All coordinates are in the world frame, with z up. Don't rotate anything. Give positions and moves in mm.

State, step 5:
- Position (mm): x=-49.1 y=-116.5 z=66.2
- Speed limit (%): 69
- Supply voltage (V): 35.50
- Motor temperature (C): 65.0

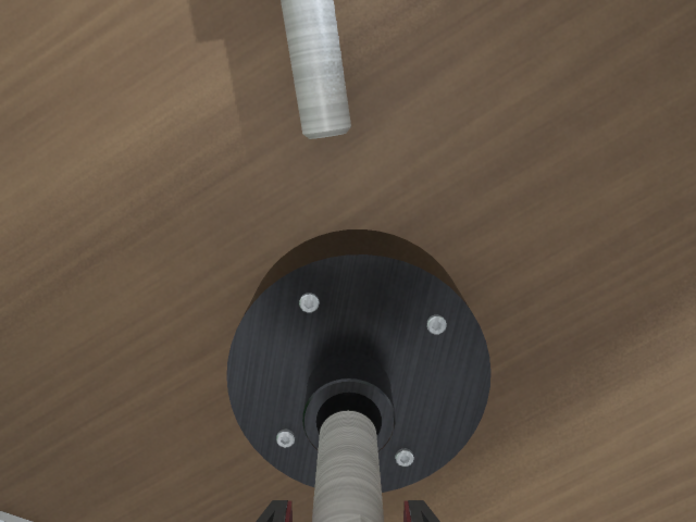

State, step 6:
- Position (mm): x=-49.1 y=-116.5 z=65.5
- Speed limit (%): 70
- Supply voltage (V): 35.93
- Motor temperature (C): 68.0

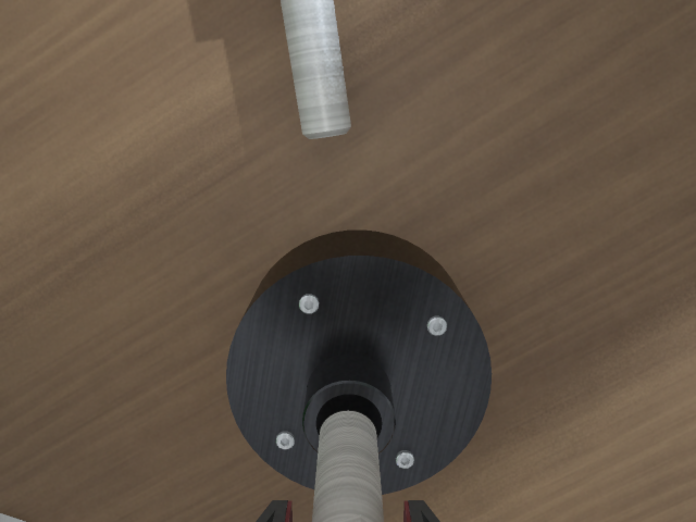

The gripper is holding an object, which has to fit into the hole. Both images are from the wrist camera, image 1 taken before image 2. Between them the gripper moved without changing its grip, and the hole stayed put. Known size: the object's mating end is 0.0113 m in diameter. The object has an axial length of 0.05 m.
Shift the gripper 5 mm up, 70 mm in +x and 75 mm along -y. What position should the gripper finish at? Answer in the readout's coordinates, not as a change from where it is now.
x=20.9 y=-191.5 z=70.5
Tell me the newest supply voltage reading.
35.93 V
